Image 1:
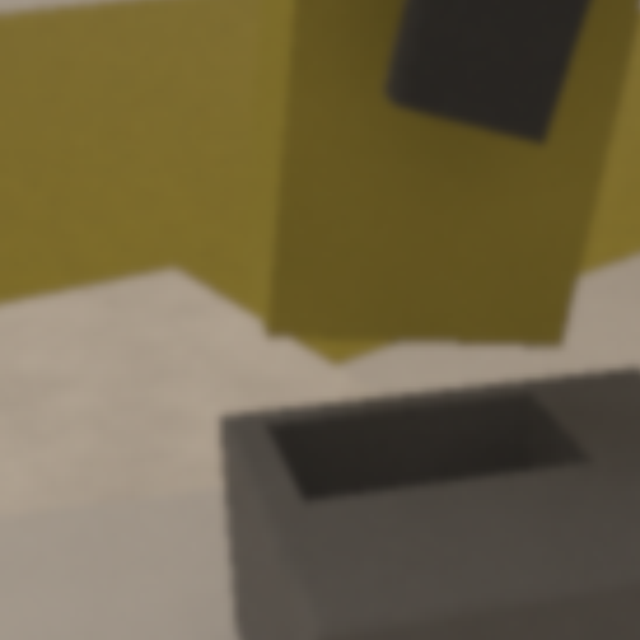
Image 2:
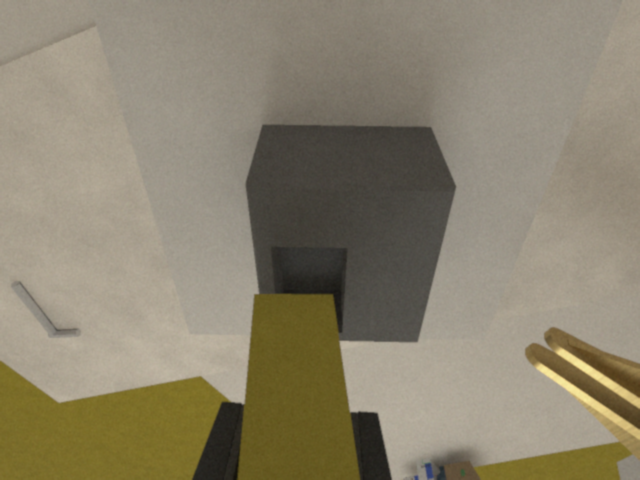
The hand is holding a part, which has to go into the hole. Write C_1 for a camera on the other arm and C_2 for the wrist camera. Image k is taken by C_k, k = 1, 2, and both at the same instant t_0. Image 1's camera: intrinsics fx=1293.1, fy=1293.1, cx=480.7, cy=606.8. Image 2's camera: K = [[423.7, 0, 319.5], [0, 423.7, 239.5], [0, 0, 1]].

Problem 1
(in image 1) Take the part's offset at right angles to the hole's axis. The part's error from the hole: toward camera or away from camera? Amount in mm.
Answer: Away from camera, 4.3 mm.

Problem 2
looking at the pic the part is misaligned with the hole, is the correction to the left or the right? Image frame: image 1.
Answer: to the right

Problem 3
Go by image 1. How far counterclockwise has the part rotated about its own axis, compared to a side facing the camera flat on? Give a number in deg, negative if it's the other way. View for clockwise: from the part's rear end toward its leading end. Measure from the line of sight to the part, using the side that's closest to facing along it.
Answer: 17

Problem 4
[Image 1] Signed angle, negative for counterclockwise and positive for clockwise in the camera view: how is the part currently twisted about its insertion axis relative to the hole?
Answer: 4°

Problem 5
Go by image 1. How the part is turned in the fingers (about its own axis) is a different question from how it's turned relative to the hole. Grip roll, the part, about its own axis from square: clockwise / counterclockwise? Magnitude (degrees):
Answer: 0°

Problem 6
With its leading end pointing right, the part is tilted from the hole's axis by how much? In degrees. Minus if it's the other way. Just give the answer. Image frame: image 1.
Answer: -8

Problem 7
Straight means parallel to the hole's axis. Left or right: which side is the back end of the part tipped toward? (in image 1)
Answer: Right

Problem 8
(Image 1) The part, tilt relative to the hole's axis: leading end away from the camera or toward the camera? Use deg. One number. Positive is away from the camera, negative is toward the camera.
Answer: 3

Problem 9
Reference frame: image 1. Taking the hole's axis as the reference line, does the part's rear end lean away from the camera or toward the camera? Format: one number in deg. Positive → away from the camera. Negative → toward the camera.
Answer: -3

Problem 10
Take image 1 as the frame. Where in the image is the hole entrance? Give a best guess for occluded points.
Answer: (426, 442)

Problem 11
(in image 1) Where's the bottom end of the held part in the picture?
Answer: (400, 305)

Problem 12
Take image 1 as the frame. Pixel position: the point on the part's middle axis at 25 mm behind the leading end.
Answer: (425, 139)

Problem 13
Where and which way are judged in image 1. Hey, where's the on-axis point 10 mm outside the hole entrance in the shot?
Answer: (428, 383)

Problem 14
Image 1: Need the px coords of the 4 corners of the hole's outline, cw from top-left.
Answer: (264, 423), (530, 392), (593, 462), (303, 502)

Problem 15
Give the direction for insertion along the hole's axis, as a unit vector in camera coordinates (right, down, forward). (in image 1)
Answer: [-0.04, 0.83, 0.56]

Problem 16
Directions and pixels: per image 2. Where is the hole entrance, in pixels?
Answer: (309, 293)

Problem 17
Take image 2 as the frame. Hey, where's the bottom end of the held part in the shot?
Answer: (291, 343)

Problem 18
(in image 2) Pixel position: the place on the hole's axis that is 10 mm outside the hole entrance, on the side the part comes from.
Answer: (308, 314)

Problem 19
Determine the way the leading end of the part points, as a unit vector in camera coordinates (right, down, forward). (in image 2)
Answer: [-0.07, -0.55, 0.83]

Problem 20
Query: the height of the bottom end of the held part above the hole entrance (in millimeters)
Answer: 20.7 mm

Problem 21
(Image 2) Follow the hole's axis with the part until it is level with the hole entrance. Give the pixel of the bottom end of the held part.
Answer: (295, 298)

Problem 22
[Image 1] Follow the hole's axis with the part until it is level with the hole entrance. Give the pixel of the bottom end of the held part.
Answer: (399, 429)

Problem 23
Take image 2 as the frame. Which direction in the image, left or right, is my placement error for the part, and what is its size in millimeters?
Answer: Left, 5.3 mm

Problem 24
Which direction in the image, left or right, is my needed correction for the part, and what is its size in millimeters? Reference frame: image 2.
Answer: Right, 5.3 mm
